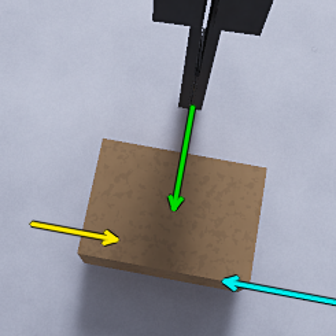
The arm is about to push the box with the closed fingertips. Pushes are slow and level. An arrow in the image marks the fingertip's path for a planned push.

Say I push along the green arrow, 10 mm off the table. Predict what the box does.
It slides along with almost no turn.
